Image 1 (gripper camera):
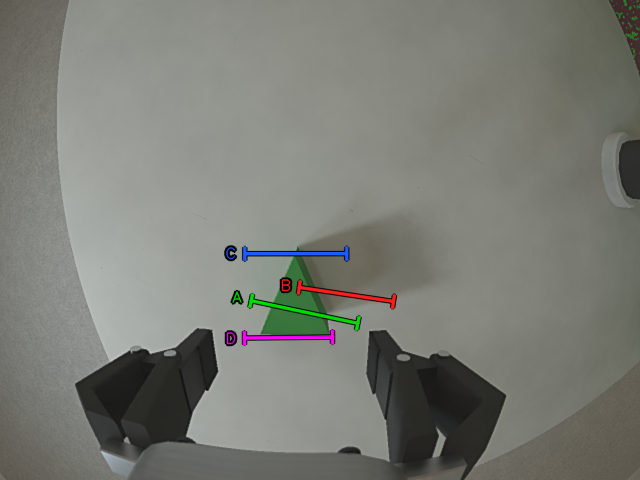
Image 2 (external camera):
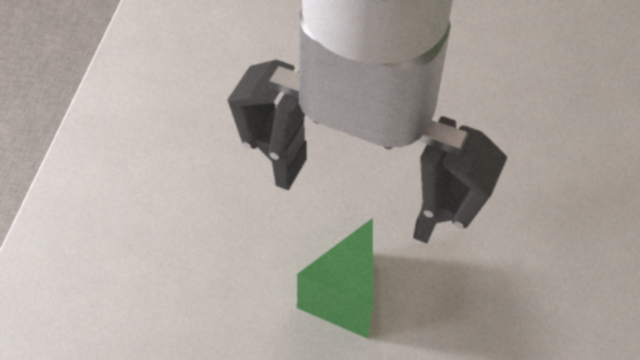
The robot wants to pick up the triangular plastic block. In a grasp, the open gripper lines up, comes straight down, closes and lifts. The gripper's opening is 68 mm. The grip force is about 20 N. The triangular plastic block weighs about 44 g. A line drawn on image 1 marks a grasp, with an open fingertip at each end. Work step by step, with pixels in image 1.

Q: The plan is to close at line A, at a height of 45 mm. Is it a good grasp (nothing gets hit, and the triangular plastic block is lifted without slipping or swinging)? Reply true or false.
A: Open fingertips: (251, 300) and (357, 323)
Way in: clear.
Between the pads: nothing. They close 6 mm short of it.
Answer: false
